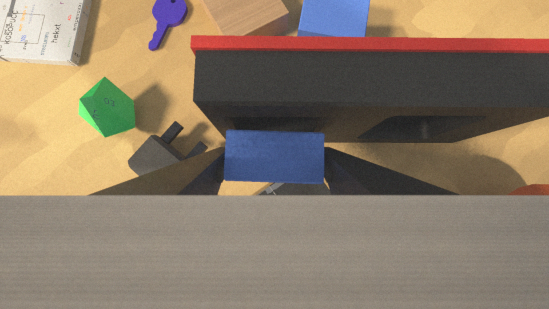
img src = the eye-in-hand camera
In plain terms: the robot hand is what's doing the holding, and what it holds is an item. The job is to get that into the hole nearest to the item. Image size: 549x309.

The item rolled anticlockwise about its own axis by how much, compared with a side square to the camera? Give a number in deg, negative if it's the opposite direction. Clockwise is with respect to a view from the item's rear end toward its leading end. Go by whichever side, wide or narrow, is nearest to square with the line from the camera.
0.2
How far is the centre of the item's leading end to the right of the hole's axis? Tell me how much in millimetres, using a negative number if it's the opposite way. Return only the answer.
-0.3
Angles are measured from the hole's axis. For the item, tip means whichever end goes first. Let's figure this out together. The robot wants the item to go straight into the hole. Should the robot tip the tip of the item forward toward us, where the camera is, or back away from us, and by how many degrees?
Back away from us, 2.5 degrees.
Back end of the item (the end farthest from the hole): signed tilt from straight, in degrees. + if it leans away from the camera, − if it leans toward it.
2.5°
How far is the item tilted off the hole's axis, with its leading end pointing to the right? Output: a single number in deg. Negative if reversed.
1.9
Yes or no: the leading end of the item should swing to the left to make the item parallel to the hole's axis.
Yes
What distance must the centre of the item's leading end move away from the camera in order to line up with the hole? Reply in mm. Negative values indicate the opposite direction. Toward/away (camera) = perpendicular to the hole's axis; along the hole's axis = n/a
0.5
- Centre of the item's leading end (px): [275, 137]
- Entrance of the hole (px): [275, 128]
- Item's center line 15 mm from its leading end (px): [274, 165]
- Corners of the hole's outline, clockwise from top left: [227, 118], [325, 118], [312, 136], [237, 136]
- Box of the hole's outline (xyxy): [227, 118, 325, 136]
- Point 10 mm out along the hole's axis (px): [275, 146]
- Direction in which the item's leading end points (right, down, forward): [0.03, -0.99, 0.12]
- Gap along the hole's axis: 5.2 mm
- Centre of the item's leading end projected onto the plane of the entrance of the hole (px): [275, 128]
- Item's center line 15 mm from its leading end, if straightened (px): [275, 165]
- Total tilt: 3.1°
